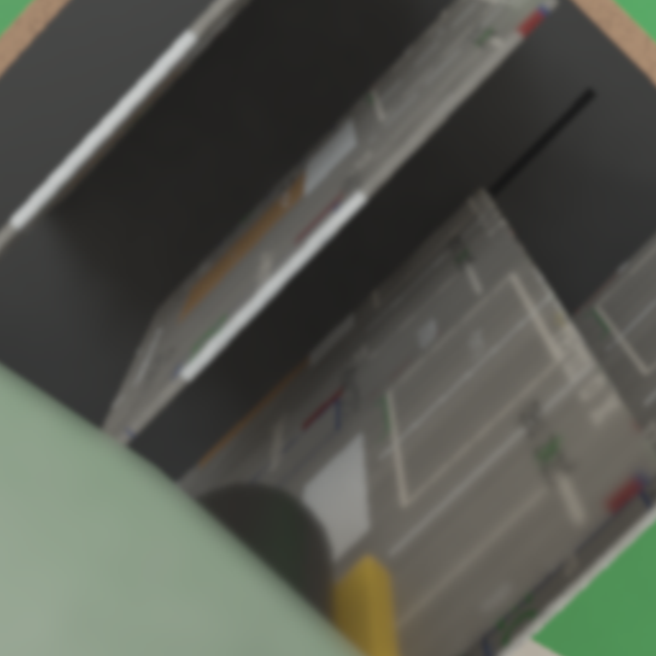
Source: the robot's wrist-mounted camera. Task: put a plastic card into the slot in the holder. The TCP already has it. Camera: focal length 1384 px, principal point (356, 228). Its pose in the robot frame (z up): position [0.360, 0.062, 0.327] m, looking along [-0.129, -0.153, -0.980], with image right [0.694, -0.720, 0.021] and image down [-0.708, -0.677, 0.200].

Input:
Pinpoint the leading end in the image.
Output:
(318, 350)
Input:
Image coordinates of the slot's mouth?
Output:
(428, 257)
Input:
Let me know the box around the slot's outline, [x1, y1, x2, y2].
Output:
[271, 93, 590, 414]
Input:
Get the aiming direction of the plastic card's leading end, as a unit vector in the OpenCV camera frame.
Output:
[-0.02, -0.20, 0.98]
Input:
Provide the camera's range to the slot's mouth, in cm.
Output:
16.3 cm
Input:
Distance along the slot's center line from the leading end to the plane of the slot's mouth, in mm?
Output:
Can't tell exactly from nearly end-on: roughly 0 to 6 mm. A side view would help.
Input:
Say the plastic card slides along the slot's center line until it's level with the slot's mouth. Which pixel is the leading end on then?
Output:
(318, 345)
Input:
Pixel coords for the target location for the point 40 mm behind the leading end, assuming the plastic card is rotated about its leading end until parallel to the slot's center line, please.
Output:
(316, 478)
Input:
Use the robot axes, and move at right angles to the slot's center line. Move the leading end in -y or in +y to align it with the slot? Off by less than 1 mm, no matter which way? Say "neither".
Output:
-y
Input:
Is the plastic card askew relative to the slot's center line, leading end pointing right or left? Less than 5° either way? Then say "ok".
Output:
ok
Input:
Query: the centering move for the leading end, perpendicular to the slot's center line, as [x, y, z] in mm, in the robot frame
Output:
[16.7, -1.9, 0.0]
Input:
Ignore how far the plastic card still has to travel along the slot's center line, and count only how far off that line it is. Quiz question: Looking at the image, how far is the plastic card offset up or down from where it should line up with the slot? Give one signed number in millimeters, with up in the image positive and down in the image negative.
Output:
-10.7 mm
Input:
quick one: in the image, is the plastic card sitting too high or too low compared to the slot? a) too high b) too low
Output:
b
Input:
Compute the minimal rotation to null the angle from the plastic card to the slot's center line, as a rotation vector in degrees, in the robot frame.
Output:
[0, 0, 0]
